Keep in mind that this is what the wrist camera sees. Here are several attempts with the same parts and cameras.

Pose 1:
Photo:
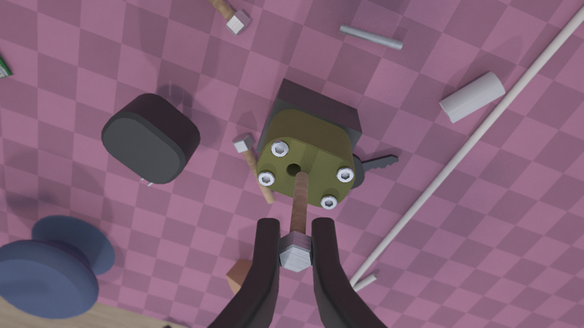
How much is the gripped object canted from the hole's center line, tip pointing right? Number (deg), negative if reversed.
-0.1
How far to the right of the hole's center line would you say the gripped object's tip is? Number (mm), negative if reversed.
3.4

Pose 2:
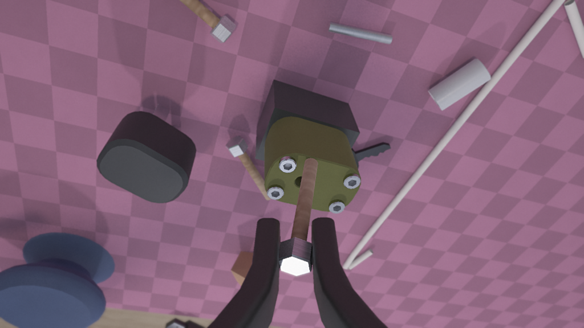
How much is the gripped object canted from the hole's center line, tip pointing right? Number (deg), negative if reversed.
12.5
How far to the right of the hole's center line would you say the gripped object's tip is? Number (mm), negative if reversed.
4.7

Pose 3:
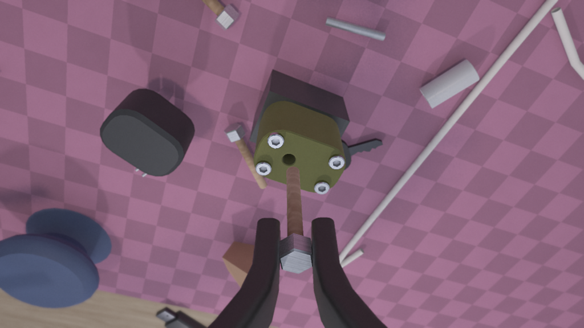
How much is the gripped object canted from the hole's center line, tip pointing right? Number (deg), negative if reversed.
-1.4
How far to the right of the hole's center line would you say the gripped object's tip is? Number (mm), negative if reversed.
1.6

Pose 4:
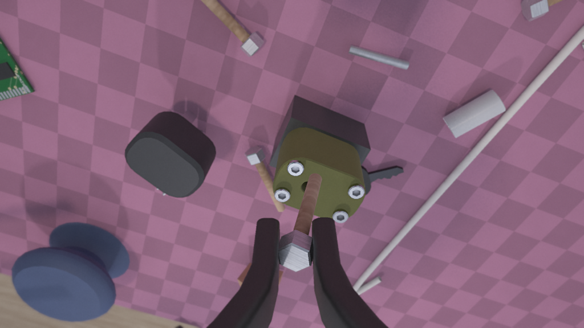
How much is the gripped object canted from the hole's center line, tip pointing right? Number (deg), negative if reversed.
7.4
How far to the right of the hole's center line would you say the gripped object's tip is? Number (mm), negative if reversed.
2.9

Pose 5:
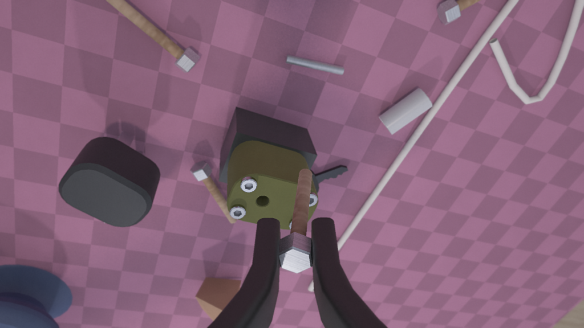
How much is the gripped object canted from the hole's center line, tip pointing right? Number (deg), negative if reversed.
13.6
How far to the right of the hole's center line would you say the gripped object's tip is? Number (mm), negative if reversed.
19.0

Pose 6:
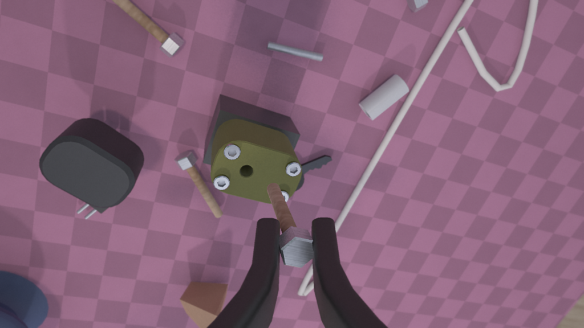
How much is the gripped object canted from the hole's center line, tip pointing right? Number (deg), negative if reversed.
-2.4
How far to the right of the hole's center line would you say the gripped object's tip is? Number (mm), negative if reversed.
8.8
